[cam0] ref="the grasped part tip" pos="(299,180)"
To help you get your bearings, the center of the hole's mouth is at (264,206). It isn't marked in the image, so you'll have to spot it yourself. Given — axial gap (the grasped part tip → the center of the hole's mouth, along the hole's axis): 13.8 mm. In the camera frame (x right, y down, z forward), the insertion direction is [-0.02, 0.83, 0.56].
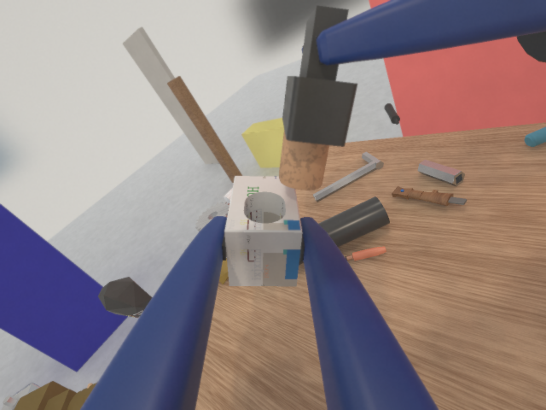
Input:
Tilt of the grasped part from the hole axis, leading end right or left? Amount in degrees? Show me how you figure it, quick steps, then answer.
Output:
Leading end at (299,180)
50 mm back along its center line: (320,44)
If it were straight, that would be at (311,44)
The difference has a component of 11.1 px right
At about 3.0 px/mm, that's 11.1 / 3.0 = 3.7 mm
Its back end leans asin(3.7 / 50) = 4° that way, so its leading end points left
Answer: Left, 4°
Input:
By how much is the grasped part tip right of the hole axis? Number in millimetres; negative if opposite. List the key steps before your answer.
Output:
Leading end at (299,180), hole at (264,206)
Gap along the axis ≈ 13.8 mm
Pushed straight in, it lands at (297,207)
Its miss has a component of 32.4 px right
Scale that way ≈ 2.26 px/mm
Offset = 32.4 / 2.26 = 14.3 mm
Answer: 14.3
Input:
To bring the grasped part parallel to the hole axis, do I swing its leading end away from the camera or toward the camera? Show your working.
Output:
If it were straight, the grasped part would be seen about 61° from end-on
It's seen about 72° from end-on
Its back end leans 72 - 61 = 11° away from the camera, so its leading end points toward the camera
Answer: Away
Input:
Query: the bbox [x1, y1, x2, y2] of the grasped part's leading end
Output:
[279, 171, 320, 190]
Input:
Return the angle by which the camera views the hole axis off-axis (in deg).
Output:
55°
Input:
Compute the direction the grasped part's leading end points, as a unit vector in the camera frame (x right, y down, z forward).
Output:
[-0.11, 0.91, 0.40]
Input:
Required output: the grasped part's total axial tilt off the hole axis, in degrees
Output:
12°
